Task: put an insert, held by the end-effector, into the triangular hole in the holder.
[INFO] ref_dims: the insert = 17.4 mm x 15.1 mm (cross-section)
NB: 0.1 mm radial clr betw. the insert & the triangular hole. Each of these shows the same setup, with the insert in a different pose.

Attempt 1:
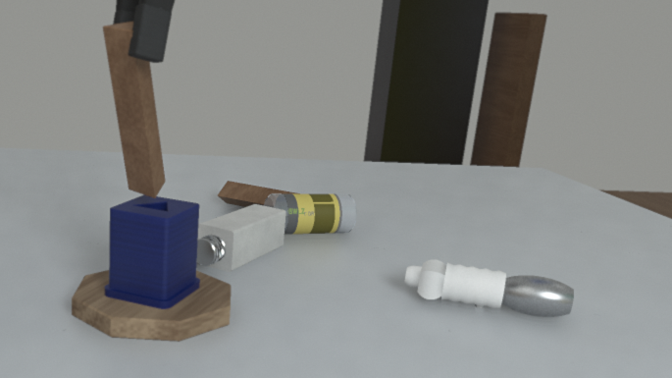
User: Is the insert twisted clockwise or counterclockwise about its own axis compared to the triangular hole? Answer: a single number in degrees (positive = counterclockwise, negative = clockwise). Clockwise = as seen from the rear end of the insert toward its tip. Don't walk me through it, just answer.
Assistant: -18
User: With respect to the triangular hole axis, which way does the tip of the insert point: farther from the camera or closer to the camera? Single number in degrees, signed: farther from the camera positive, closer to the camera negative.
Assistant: +12
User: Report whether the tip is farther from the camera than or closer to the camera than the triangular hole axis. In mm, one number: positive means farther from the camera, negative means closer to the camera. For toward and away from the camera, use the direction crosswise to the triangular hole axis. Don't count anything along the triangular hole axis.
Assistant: -1
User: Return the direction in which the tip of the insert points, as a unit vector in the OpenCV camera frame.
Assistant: [0.07, 0.85, 0.52]
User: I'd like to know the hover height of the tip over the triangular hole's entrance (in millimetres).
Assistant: 7

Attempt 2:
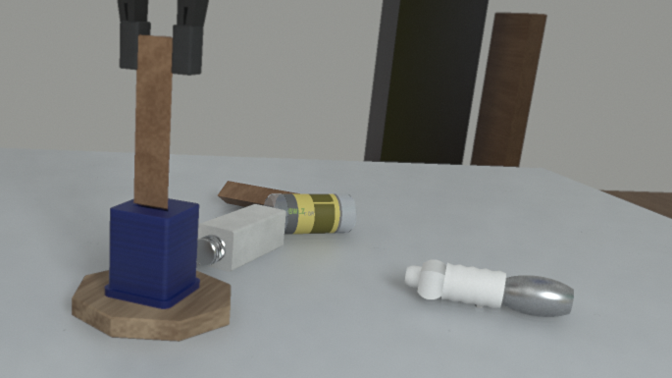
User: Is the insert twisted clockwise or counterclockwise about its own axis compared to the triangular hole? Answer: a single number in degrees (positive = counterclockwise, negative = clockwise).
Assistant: 0
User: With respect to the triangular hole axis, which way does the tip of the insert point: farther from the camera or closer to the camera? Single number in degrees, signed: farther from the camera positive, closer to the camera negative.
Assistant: 0
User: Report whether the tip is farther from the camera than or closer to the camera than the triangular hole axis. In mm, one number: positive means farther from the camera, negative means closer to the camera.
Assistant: 0
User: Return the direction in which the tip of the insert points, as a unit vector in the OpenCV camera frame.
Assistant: [-0.06, 0.95, 0.32]
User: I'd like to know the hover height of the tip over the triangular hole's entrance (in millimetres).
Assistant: 1

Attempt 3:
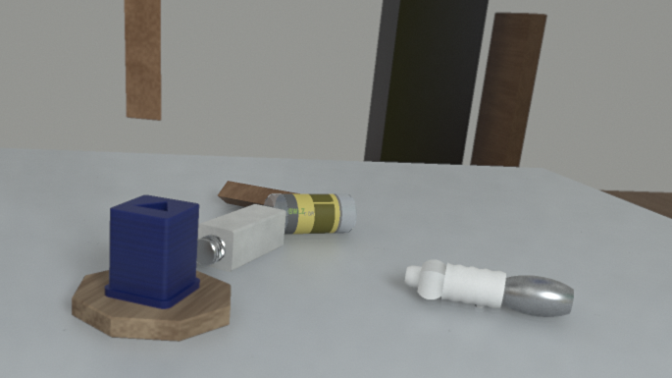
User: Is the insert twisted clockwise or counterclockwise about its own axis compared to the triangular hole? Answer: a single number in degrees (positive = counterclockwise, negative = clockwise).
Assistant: 0
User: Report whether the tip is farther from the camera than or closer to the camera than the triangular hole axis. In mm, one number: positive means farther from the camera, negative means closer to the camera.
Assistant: +2
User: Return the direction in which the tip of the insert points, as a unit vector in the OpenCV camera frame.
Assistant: [-0.03, 0.95, 0.32]
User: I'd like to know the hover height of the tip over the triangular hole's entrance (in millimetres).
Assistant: 39

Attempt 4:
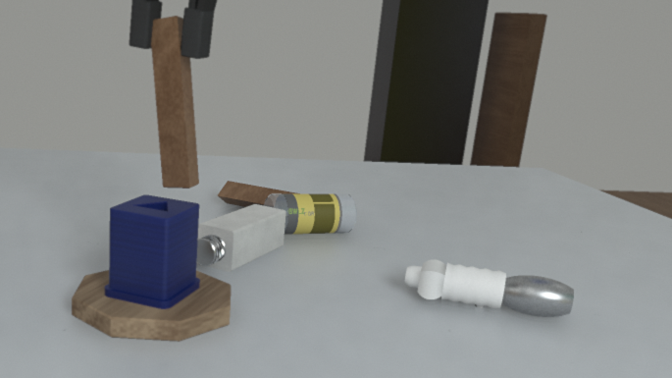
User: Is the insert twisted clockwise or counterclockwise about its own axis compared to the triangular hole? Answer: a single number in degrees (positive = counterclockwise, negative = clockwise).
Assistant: -18
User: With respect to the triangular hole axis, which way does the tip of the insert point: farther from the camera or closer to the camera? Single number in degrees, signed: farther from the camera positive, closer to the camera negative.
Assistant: -7
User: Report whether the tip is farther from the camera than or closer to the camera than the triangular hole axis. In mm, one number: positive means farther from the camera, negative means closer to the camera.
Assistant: +1
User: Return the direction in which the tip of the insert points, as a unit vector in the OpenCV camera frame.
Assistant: [0.06, 0.98, 0.20]
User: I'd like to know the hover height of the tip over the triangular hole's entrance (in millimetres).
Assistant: 9

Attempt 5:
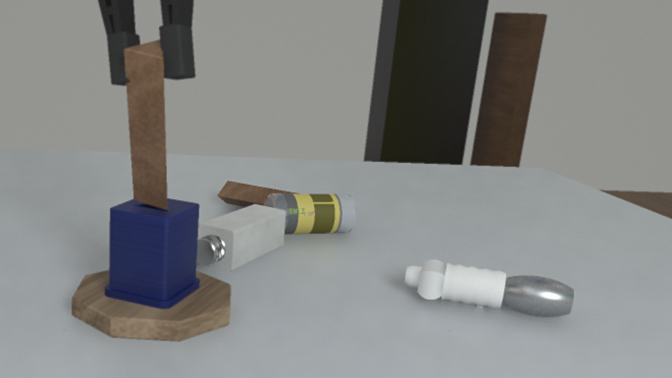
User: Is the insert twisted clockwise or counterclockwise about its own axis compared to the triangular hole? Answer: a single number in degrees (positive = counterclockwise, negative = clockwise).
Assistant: 0
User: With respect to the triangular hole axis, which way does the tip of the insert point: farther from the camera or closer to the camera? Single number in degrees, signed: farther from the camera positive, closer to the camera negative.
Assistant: +22
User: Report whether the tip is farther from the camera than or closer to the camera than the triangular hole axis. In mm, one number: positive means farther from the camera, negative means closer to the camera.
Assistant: 0
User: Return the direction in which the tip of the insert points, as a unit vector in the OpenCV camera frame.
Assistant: [-0.04, 0.75, 0.66]
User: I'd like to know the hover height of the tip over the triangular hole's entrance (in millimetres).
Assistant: 3

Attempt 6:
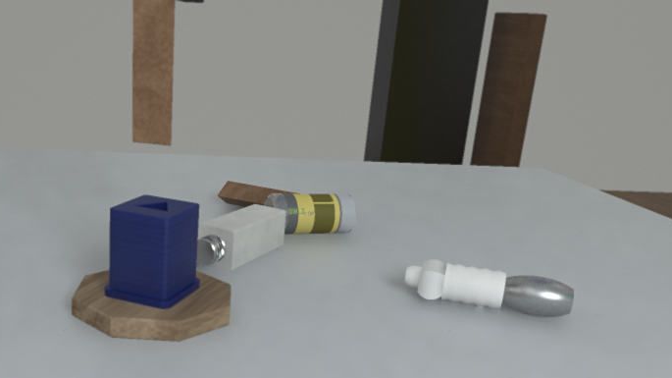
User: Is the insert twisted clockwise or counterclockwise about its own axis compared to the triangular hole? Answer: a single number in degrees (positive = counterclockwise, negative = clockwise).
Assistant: +15
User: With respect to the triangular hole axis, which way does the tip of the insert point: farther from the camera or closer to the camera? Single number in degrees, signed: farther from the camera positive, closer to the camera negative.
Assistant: +5
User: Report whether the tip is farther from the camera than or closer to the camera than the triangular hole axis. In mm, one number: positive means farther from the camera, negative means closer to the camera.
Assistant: -2
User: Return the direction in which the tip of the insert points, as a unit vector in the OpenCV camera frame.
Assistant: [-0.06, 0.91, 0.40]
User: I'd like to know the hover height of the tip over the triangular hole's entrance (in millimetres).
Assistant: 30

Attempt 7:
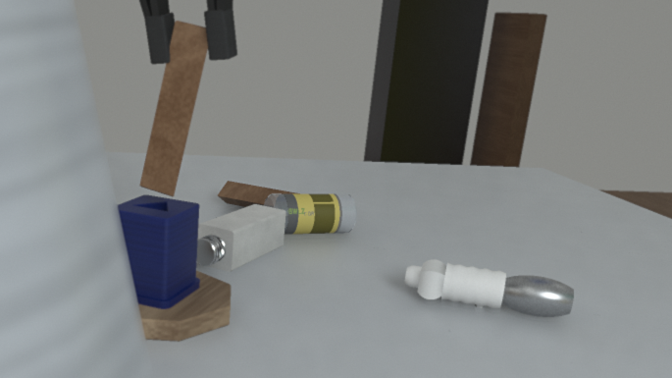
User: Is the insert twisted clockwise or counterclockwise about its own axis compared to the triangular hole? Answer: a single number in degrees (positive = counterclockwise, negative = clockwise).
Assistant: +1
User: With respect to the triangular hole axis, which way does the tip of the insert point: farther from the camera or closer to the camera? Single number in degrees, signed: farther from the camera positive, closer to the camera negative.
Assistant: -3
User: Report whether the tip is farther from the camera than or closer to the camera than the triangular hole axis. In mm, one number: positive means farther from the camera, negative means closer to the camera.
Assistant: -1
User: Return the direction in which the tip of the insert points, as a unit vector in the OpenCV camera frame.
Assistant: [-0.24, 0.94, 0.25]
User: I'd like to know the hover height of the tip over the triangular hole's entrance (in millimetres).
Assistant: 7

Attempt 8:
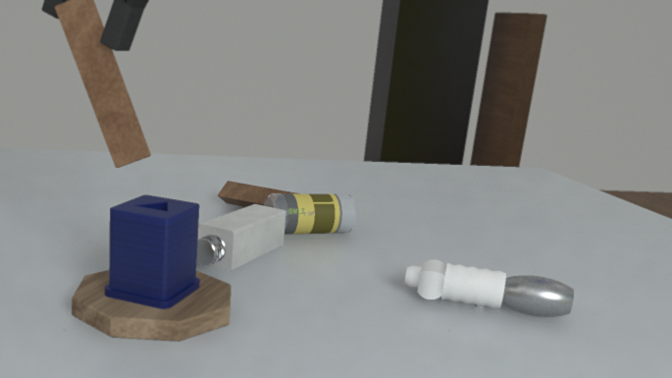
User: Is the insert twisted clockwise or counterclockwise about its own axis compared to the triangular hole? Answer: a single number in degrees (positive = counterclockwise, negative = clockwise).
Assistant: +16
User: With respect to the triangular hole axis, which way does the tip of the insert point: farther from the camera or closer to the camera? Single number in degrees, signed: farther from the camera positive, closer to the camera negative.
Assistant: -11
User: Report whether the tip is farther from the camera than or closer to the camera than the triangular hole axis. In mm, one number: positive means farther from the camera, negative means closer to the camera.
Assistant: +3
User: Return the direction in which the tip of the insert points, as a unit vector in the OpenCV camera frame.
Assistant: [0.33, 0.93, 0.18]
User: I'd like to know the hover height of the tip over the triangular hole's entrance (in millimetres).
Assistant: 20
